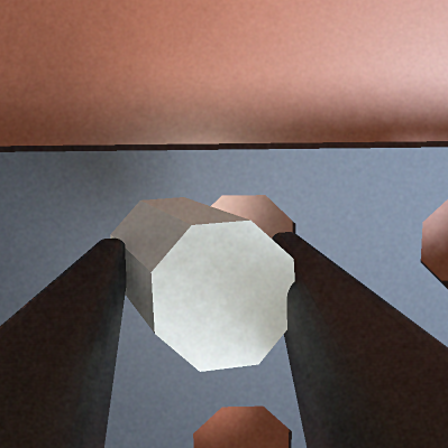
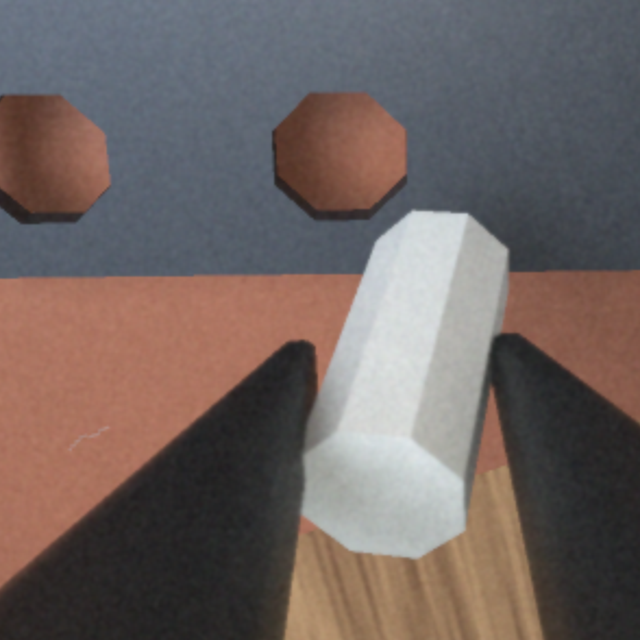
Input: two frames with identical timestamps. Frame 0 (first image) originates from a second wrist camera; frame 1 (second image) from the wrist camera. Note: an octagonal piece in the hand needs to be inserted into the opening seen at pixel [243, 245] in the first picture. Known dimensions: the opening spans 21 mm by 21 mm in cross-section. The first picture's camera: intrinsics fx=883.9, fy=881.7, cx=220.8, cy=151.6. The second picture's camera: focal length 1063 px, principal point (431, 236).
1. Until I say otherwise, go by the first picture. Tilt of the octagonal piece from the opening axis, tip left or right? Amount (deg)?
12.4° left

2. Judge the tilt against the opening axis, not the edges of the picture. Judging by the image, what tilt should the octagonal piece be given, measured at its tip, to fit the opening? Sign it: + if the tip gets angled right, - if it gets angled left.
12.4°

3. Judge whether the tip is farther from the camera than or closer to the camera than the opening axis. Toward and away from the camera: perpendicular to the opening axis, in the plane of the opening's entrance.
closer

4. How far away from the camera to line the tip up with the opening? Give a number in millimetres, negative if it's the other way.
9.1

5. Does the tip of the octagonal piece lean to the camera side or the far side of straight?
It leans to the far side, by 12.2°.

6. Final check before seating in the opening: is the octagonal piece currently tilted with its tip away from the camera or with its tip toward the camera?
It is tilted with its tip 12.2° away from the camera.
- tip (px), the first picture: (165, 251)
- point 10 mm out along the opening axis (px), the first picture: (246, 263)
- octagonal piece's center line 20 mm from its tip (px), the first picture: (189, 269)
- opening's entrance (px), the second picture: (340, 157)
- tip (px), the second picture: (442, 267)
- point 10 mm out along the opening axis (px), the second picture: (337, 177)
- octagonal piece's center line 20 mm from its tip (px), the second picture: (416, 361)
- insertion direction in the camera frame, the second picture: [-0.04, -0.36, 0.93]
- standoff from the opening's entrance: 25.2 mm
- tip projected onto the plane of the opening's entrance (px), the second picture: (434, 206)
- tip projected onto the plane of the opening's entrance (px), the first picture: (168, 207)

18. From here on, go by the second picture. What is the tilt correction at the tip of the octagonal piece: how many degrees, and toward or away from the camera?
13.0° away from the camera

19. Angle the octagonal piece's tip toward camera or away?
away
